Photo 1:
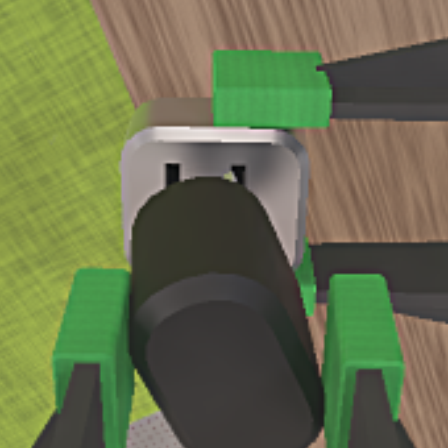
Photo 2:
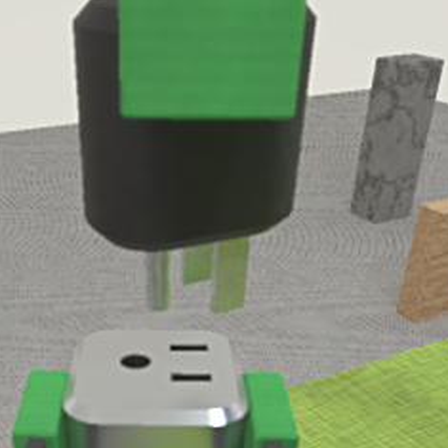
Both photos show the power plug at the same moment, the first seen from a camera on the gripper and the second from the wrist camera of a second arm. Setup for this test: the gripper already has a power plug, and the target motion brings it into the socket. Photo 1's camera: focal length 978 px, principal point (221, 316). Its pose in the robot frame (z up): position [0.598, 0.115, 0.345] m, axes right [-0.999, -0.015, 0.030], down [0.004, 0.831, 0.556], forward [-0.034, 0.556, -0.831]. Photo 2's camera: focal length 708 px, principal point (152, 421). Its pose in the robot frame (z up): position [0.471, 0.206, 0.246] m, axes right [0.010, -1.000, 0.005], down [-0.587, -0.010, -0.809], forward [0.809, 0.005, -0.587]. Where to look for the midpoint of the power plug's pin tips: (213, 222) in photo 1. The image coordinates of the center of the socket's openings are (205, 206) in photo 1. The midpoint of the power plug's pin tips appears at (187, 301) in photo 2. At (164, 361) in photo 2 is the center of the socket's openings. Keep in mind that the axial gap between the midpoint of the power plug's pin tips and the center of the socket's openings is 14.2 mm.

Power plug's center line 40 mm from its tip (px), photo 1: (227, 350)
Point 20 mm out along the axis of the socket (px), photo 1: (201, 256)
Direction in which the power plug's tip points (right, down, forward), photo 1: [-0.06, -0.56, 0.83]
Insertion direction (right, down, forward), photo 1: [0.02, -0.55, 0.83]
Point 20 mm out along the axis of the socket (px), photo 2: (166, 267)
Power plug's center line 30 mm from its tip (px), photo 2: (192, 136)
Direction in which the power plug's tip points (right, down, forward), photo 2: [0.00, 0.79, 0.61]
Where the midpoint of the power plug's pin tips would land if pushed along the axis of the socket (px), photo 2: (184, 366)
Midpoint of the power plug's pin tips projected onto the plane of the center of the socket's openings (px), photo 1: (215, 188)
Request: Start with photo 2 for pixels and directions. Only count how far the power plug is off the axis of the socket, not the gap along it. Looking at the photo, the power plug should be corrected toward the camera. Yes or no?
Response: No
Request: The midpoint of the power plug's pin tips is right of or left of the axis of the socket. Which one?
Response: Right
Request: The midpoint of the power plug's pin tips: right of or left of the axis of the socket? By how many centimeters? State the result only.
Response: Right, 0.4 cm
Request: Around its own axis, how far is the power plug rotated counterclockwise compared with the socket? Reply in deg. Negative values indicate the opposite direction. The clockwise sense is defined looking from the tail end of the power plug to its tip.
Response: 23.8
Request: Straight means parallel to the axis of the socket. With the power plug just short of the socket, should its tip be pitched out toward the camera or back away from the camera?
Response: Out toward the camera
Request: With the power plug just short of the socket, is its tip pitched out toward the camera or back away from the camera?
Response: Back away from the camera
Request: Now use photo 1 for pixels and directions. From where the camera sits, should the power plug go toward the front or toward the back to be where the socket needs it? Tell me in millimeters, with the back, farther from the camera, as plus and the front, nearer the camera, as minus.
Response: +4 mm
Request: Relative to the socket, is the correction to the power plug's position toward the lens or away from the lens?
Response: Away from the lens
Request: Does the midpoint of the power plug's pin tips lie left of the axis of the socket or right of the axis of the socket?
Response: Right
